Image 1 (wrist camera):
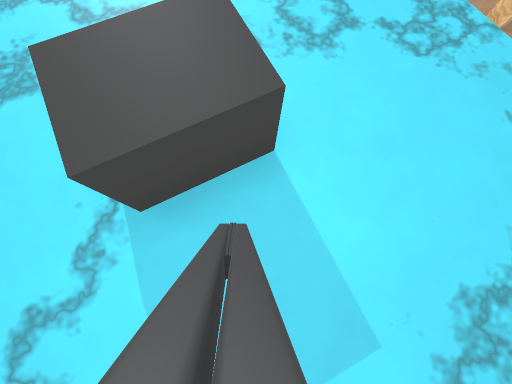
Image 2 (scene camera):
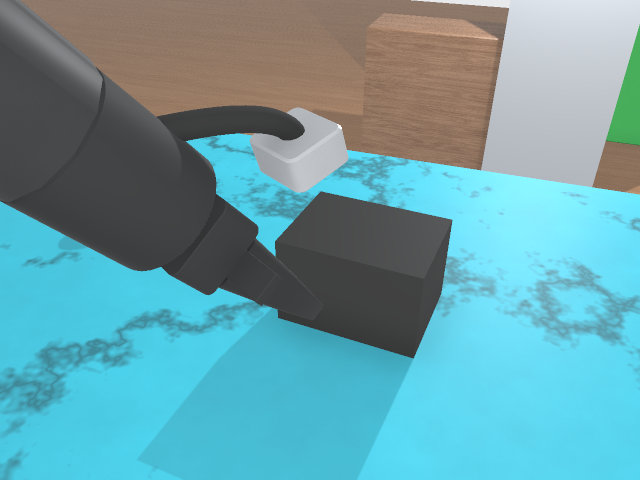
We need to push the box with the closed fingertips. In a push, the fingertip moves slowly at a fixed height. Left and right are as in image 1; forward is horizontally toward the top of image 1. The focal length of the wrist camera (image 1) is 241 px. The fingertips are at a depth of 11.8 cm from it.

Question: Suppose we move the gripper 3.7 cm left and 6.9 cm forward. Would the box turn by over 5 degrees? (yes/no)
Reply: no

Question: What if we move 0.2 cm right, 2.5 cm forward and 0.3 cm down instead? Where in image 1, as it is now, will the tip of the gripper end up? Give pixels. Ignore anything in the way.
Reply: (238, 186)

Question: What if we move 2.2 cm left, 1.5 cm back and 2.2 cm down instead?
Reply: (196, 265)

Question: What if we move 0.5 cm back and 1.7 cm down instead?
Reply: (235, 246)

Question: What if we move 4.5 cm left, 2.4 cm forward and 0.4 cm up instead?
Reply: (144, 183)

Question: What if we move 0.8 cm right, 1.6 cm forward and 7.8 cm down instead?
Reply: (251, 225)

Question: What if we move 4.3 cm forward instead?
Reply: (235, 152)

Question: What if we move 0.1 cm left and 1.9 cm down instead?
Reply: (235, 237)
